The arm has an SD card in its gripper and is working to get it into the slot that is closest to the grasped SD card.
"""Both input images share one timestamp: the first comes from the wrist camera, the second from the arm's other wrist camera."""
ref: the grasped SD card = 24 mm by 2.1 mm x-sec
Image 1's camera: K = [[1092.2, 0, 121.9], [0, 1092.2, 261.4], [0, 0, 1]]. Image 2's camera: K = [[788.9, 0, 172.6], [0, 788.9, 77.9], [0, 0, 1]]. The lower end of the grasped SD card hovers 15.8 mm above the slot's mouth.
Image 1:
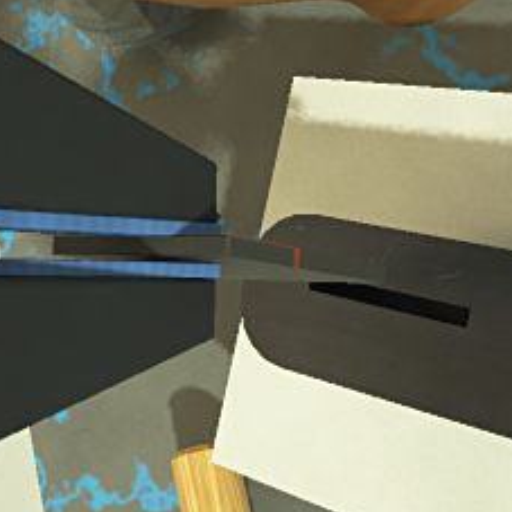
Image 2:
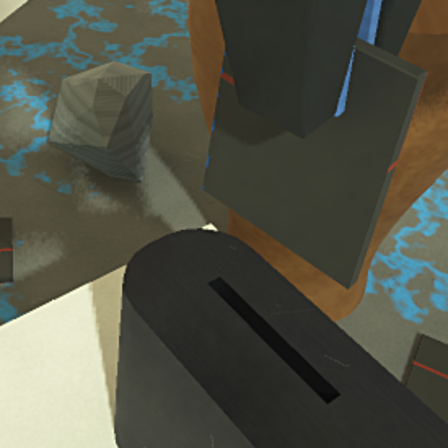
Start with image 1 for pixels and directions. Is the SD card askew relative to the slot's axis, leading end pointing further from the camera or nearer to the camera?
Further

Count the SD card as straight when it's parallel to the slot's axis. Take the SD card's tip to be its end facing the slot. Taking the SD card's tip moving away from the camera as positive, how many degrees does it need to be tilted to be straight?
-2°

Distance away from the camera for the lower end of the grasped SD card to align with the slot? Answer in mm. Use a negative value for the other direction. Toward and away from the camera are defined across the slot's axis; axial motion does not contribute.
-3.4

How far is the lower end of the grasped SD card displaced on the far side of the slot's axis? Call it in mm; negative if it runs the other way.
3.4

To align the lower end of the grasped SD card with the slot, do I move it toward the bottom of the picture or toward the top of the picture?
Down

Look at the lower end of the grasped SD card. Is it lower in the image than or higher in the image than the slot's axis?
Higher

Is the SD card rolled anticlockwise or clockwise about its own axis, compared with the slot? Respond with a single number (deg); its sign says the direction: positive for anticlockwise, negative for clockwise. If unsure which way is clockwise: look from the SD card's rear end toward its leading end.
10

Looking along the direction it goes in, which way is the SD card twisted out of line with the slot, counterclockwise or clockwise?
It's twisted 10° counterclockwise out of line.
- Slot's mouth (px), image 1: (384, 298)
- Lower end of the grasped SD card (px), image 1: (299, 272)
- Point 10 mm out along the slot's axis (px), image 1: (345, 291)
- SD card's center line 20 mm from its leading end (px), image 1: (203, 256)
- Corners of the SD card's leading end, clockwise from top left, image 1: (222, 263), (386, 265), (385, 283), (220, 279)
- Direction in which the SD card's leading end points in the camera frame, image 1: [0.66, 0.10, 0.75]
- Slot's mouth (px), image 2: (269, 335)
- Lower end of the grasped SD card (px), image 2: (275, 233)
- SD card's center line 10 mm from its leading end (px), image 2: (289, 177)
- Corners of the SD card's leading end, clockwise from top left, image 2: (202, 190), (211, 183), (356, 282), (347, 291)
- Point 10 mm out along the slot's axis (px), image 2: (280, 285)
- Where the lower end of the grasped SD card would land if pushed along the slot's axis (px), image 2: (259, 315)
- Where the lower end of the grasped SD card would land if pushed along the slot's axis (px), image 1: (364, 284)
